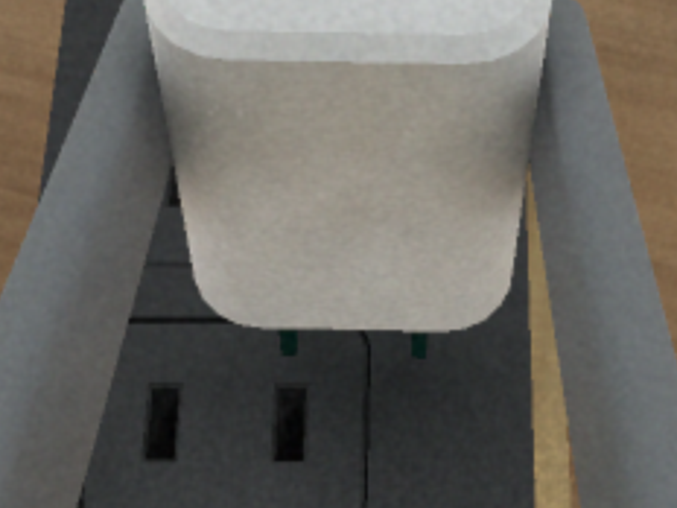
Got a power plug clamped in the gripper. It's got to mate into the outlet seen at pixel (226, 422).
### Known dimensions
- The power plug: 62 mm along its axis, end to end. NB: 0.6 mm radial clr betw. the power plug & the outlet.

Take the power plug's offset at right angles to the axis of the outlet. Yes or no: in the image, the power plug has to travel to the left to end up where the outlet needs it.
Yes

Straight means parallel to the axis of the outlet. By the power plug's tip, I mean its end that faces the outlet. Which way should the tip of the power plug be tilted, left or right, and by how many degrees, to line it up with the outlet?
Right, 3 degrees

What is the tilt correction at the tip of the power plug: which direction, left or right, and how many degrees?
Right, 3°

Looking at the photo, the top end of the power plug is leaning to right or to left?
right

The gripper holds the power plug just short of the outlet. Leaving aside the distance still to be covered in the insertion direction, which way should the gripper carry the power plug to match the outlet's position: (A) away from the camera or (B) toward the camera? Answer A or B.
B

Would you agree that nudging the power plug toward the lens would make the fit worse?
No

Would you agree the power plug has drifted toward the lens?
No
